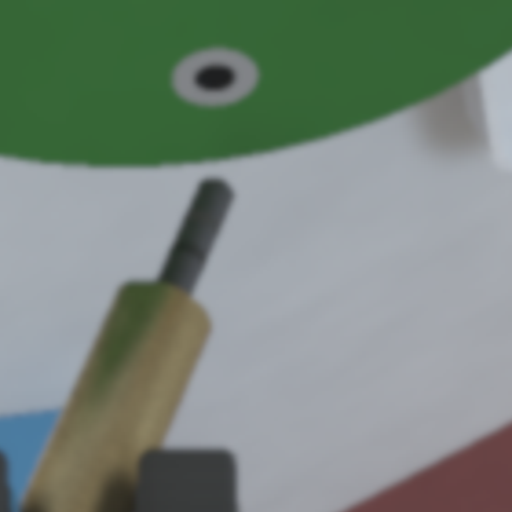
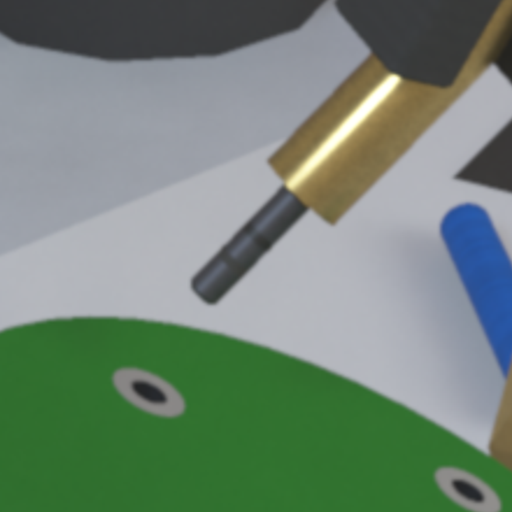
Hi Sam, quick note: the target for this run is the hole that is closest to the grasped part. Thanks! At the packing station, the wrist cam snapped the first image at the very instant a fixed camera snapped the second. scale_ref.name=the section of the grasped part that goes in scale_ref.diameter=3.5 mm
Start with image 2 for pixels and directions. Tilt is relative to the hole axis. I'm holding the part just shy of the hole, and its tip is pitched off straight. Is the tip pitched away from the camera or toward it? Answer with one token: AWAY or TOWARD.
TOWARD
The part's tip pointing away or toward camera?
toward
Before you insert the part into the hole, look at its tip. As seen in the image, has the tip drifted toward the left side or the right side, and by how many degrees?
The left side, 16.6 degrees
